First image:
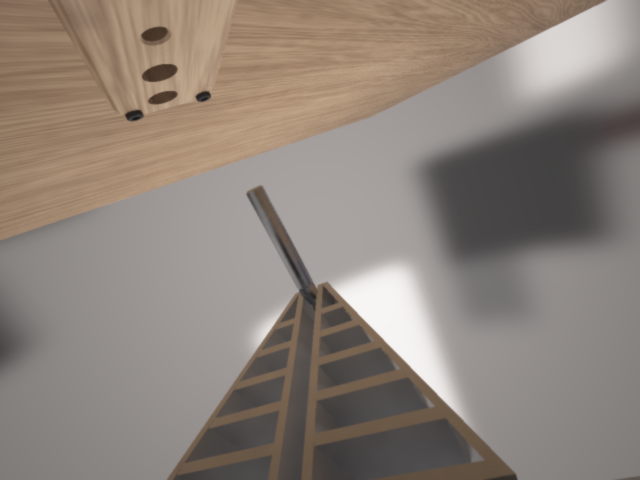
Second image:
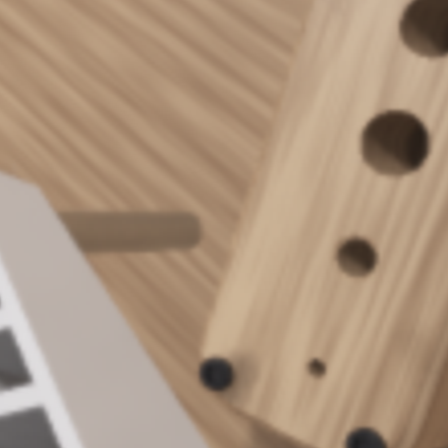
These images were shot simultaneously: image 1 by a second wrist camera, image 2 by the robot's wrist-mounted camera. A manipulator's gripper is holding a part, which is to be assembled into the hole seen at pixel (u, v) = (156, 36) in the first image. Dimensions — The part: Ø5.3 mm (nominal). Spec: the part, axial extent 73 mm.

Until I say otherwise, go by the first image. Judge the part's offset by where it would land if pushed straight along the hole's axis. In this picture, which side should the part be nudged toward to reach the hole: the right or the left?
It should be nudged toward the left.

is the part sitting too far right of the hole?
yes

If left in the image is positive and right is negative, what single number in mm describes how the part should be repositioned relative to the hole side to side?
+5.4 mm

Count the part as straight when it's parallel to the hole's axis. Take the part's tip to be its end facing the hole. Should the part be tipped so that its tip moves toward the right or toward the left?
Its tip should move toward the right.

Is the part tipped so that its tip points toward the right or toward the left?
Its tip points toward the left.

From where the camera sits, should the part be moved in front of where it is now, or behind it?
in front

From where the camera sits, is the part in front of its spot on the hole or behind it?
behind
